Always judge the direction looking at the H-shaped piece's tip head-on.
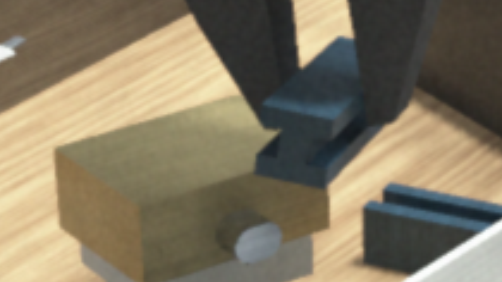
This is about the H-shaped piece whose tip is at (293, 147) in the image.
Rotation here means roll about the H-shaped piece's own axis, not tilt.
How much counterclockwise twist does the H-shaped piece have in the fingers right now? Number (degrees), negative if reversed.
-15

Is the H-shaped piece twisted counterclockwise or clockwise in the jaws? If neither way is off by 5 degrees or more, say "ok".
Clockwise
